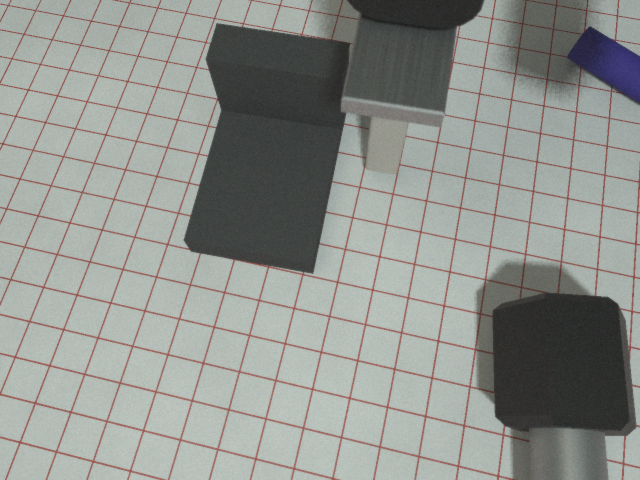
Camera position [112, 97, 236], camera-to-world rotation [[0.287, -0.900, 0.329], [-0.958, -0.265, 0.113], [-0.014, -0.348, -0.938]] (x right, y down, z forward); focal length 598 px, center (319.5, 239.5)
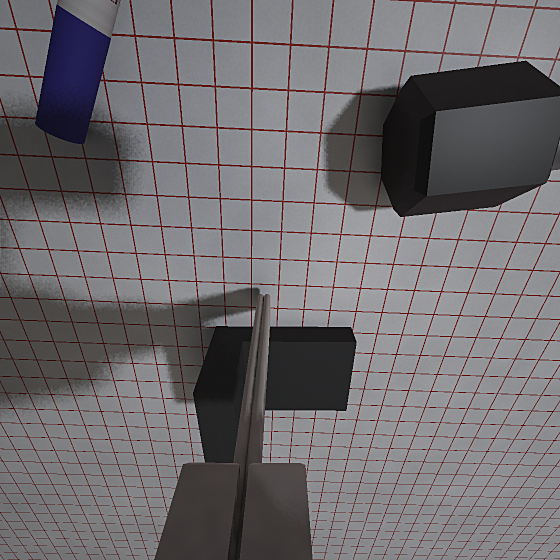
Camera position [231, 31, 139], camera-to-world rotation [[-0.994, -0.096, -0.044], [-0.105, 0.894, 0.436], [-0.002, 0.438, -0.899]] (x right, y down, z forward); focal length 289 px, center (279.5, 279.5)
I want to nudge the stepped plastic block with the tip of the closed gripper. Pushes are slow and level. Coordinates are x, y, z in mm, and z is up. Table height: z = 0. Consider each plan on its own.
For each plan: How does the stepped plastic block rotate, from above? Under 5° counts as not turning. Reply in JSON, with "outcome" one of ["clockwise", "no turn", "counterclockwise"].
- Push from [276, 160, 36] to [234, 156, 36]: {"outcome": "no turn"}
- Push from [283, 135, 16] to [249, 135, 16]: {"outcome": "clockwise"}
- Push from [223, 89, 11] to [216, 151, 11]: {"outcome": "clockwise"}
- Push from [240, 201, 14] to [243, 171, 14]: {"outcome": "clockwise"}
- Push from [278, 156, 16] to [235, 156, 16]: {"outcome": "no turn"}
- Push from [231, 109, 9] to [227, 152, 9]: {"outcome": "no turn"}
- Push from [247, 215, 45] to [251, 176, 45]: {"outcome": "clockwise"}
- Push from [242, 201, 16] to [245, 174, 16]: {"outcome": "clockwise"}
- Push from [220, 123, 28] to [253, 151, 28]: {"outcome": "counterclockwise"}
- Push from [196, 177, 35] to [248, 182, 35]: {"outcome": "clockwise"}
